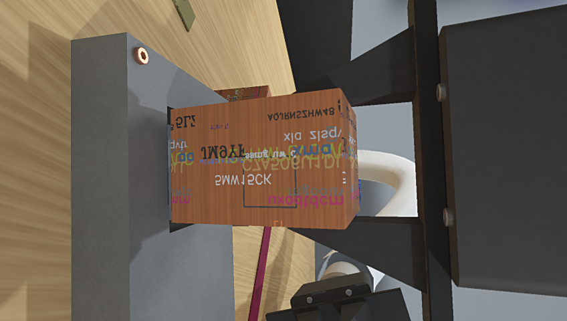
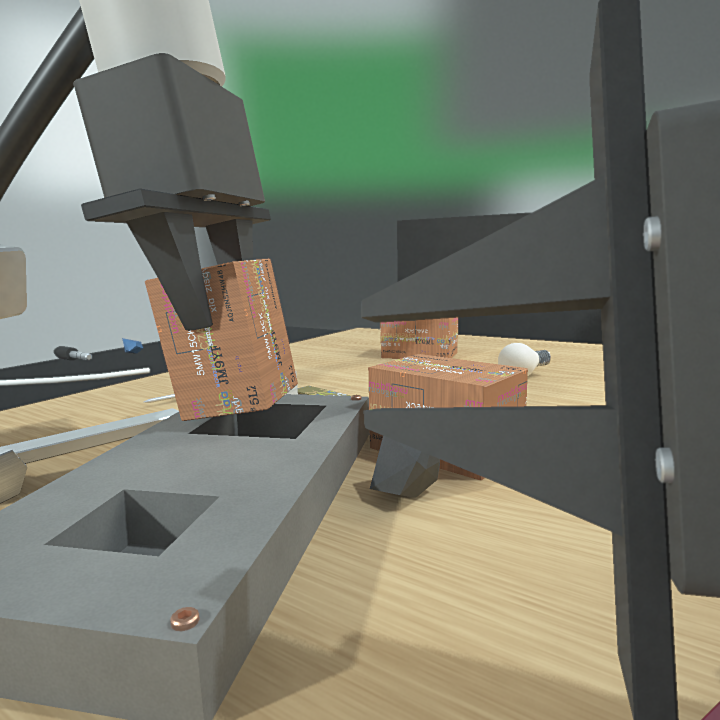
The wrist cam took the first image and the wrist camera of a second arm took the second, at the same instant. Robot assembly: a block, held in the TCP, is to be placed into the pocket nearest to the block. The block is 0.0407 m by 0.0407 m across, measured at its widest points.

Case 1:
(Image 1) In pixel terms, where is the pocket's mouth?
[198, 169]
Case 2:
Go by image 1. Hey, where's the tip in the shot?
[203, 166]
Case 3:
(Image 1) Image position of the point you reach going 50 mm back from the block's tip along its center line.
[318, 161]
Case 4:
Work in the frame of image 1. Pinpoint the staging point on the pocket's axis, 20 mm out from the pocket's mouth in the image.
[239, 167]
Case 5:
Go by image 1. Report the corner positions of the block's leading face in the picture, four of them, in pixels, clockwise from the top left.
[170, 111], [227, 127], [228, 207], [171, 220]
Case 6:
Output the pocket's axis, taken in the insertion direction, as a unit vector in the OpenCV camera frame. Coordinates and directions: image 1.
[-0.98, 0.05, 0.18]
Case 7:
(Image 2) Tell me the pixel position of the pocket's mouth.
[262, 418]
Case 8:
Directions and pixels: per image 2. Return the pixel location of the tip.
[243, 402]
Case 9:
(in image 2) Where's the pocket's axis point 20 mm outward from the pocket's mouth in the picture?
[259, 376]
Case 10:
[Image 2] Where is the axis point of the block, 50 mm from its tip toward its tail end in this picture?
[217, 295]
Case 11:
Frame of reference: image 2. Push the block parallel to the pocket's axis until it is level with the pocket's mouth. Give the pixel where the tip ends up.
[244, 417]
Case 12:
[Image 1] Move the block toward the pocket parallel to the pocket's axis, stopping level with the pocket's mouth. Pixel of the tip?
[188, 167]
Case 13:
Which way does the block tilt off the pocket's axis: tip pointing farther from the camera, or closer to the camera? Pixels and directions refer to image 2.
closer
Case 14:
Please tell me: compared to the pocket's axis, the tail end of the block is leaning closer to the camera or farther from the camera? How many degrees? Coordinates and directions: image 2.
farther, 3°
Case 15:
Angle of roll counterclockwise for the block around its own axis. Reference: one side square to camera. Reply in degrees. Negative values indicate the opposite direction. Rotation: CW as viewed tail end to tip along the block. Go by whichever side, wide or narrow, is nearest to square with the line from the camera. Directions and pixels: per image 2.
-27
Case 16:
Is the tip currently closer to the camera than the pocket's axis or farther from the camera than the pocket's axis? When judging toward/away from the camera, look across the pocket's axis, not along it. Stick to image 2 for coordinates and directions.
farther
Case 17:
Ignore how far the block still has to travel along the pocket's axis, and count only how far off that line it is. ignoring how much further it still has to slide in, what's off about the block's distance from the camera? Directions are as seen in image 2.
it's too far
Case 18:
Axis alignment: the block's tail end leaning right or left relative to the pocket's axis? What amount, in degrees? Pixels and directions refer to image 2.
left, 9°
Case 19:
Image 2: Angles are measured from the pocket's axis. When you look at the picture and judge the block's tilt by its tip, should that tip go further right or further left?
The tip should go further left.
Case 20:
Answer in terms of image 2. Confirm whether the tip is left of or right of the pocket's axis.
left
